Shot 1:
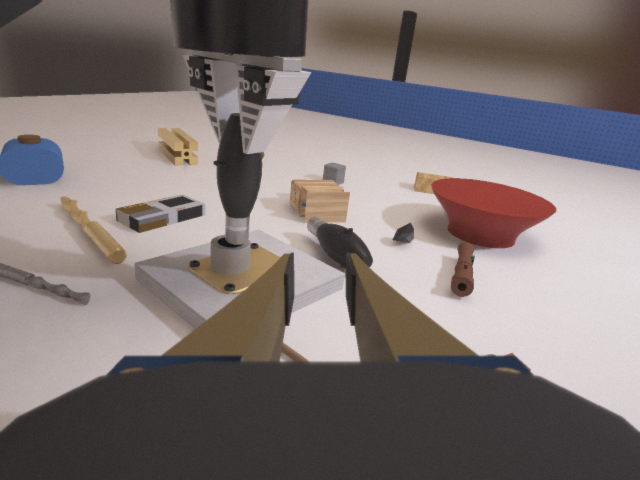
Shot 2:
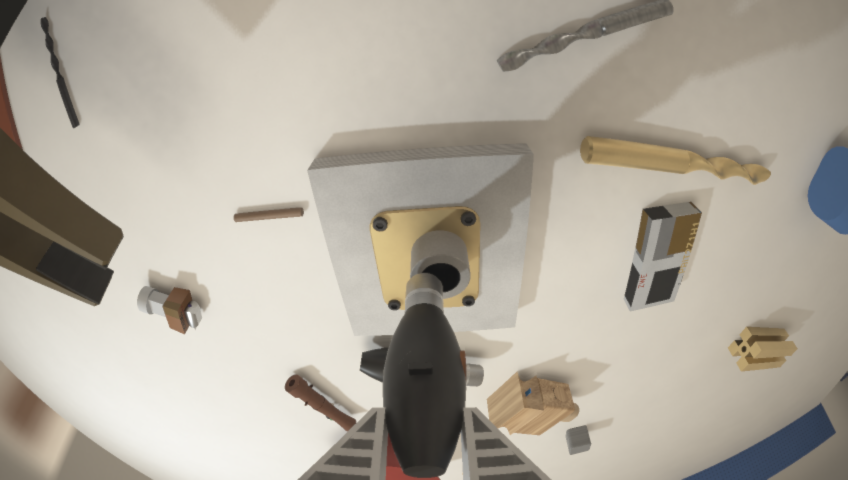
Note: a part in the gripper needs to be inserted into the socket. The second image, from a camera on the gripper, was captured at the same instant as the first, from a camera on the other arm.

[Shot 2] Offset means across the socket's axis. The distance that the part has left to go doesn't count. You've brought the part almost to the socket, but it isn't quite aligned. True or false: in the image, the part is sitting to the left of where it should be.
True
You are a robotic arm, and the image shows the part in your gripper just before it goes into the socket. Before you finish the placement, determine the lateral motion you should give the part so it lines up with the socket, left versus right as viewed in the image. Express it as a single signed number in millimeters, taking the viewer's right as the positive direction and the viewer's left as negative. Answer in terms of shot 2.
+7.0 mm
